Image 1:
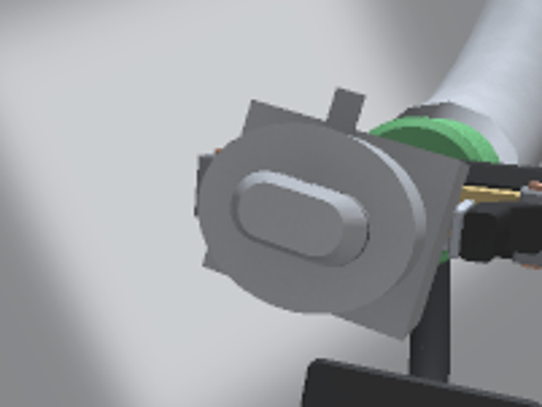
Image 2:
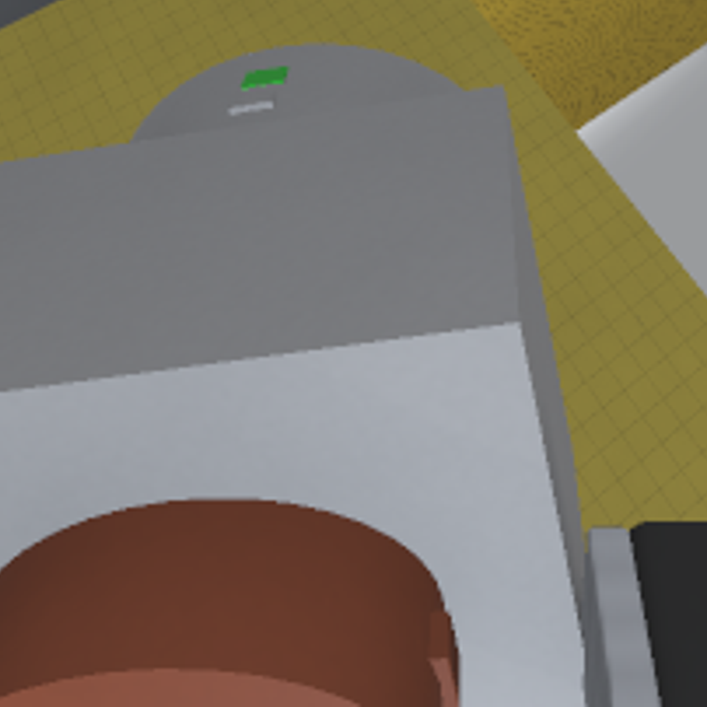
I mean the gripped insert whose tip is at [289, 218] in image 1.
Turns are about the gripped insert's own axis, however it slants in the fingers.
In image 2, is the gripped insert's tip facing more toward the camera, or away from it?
away
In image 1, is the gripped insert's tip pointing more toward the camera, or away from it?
toward
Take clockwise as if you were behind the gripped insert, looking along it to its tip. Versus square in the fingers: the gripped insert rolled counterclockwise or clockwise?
counterclockwise
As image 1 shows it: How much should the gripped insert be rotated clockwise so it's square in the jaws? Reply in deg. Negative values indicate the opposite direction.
-11
